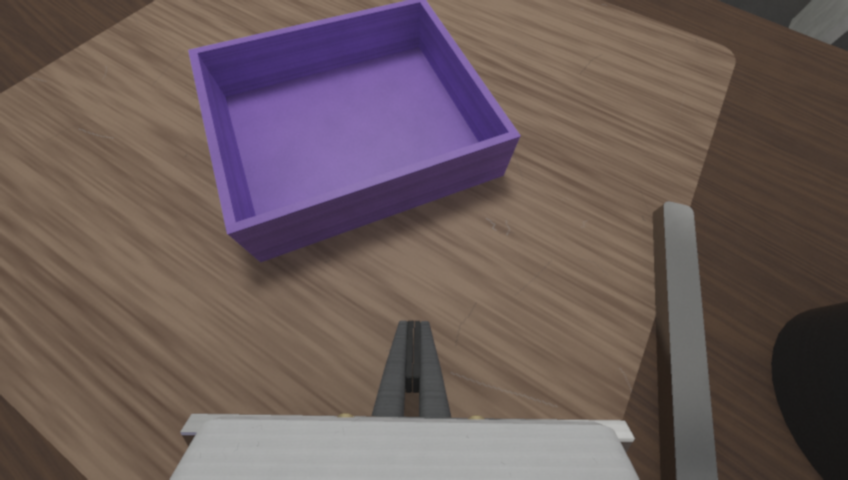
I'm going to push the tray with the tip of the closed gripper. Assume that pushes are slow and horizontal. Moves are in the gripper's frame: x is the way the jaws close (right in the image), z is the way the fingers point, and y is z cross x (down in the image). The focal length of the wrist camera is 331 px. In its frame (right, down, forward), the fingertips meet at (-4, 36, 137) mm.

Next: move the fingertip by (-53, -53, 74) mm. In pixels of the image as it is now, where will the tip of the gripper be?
(319, 148)

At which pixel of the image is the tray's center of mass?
(352, 122)

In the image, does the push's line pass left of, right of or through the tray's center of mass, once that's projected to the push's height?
Left of it

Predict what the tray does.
It slides, and turns clockwise by about 20° (seen from above).

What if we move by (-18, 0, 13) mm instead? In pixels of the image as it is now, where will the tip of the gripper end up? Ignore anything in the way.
(373, 305)

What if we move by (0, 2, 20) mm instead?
(414, 300)

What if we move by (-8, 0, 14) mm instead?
(396, 304)
